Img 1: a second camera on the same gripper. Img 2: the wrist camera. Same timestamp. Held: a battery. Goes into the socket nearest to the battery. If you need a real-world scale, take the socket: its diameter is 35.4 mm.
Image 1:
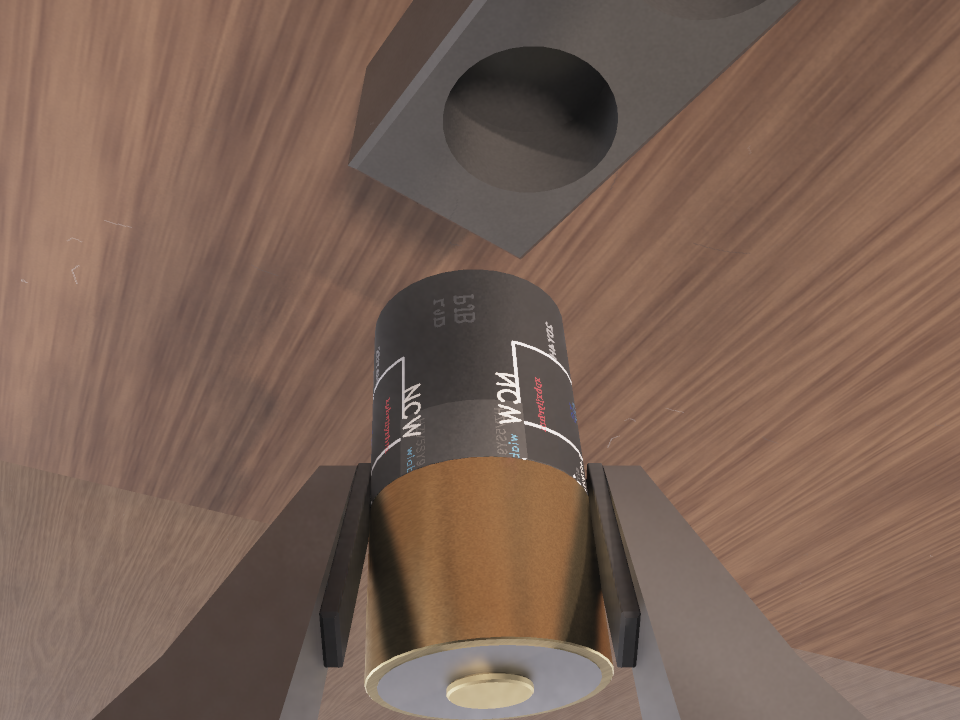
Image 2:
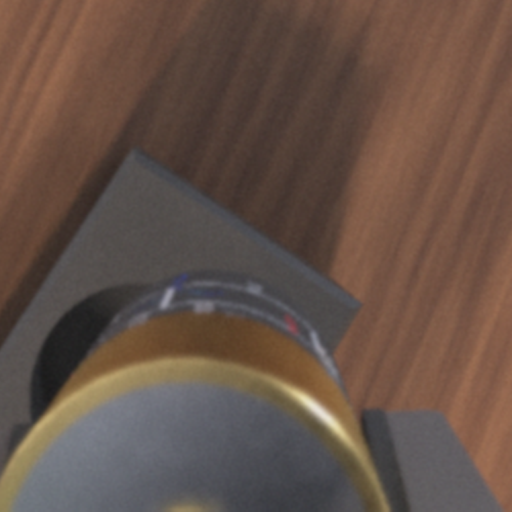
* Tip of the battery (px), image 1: x=469, y=333
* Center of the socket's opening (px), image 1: x=529, y=125
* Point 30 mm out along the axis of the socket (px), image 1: x=531, y=227
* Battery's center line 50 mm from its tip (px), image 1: x=485, y=606
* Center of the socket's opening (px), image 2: x=136, y=394
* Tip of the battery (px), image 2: x=213, y=403
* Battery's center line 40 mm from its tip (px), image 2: x=199, y=501
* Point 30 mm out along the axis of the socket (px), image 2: x=133, y=441
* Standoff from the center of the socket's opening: 0.0483 m
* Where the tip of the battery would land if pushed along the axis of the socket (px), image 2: x=199, y=337
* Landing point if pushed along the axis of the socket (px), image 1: x=477, y=157
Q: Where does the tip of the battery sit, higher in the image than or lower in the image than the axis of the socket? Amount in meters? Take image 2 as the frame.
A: Higher, 0.0089 m
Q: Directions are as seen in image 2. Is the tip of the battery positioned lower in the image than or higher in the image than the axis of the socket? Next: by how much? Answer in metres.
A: Higher, 0.0089 m
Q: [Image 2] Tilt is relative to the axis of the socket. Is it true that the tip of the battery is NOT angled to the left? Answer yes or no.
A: yes
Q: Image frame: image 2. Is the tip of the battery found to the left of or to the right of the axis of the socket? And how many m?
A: Right, 0.0103 m
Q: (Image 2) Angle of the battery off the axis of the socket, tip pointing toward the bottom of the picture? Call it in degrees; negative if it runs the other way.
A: 0
